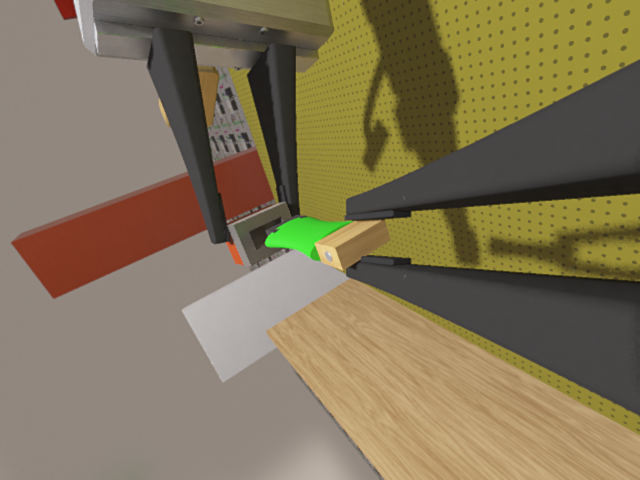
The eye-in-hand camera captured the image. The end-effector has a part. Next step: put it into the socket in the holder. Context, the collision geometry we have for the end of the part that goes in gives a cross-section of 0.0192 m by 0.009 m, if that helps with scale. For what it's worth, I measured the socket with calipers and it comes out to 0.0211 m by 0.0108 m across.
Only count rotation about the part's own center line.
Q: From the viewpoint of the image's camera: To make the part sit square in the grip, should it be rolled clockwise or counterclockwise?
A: Clockwise
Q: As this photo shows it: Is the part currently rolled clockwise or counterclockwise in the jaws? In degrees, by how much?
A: Counterclockwise, 26°
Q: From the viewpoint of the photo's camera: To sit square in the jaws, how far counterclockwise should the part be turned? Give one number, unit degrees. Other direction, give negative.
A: -26
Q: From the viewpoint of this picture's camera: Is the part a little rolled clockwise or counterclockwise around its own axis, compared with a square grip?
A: Counterclockwise
